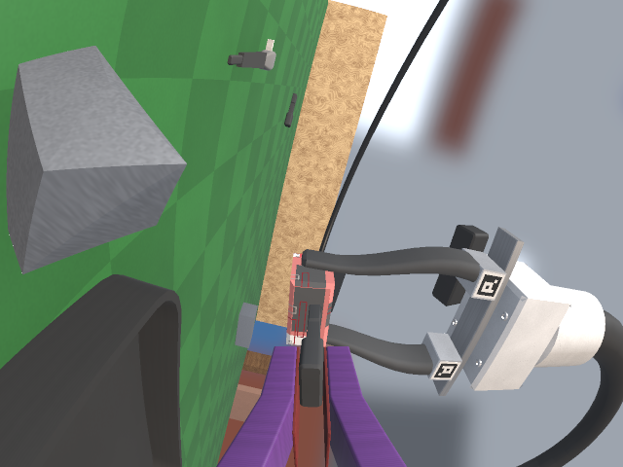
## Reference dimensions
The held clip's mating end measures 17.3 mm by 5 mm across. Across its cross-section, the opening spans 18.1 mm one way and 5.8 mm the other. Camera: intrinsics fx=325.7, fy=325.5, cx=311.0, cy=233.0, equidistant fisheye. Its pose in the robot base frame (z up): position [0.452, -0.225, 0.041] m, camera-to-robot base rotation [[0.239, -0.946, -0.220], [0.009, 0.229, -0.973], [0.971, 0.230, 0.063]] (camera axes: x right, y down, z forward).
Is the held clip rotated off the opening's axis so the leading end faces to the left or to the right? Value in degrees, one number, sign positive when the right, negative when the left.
2
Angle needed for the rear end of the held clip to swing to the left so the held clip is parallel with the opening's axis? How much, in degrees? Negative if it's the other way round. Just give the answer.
-2
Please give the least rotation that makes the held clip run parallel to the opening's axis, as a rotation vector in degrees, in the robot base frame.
[3, 0, 1]
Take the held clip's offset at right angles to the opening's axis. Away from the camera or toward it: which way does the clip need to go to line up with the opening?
away
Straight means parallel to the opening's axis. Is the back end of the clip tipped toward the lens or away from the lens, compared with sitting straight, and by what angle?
Toward the lens, 2°
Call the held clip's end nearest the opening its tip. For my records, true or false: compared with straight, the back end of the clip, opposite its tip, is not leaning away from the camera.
True
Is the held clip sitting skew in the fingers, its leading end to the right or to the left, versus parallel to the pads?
right
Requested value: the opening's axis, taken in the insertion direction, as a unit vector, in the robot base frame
[0.13, -0.99, -0.02]
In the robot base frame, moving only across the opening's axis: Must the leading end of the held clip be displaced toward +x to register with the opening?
no
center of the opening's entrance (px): (313, 320)
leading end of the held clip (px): (315, 319)
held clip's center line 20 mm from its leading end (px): (313, 347)
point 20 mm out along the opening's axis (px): (314, 347)
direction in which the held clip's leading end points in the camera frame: [0.04, -0.32, 0.95]
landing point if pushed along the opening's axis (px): (314, 308)
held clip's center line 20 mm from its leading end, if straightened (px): (315, 348)
